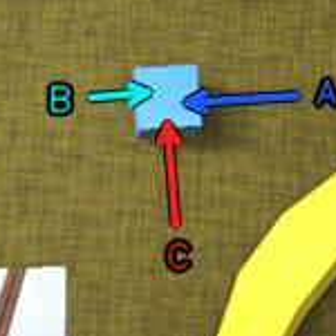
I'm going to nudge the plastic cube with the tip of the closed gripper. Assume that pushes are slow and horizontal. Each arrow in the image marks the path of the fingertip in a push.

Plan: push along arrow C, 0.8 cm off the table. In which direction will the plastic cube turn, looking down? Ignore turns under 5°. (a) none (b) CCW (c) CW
a
